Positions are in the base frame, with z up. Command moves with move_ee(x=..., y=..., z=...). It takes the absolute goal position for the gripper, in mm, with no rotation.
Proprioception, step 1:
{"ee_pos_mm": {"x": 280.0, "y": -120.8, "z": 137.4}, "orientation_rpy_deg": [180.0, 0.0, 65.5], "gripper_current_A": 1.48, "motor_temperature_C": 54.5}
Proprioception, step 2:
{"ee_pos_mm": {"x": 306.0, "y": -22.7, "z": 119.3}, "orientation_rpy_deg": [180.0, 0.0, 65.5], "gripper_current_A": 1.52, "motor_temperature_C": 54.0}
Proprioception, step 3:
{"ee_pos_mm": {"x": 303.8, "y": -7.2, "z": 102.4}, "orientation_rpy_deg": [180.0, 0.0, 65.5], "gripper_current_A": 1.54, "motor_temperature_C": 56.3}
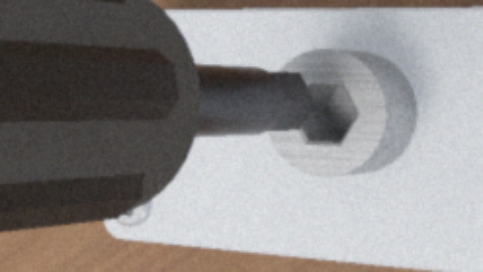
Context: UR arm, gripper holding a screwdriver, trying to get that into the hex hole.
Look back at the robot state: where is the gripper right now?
{"x": 303.8, "y": -7.2, "z": 102.4}

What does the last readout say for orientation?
[180.0, 0.0, 65.5]

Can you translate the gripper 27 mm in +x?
move_ee(x=330.8, y=-7.2, z=102.4)
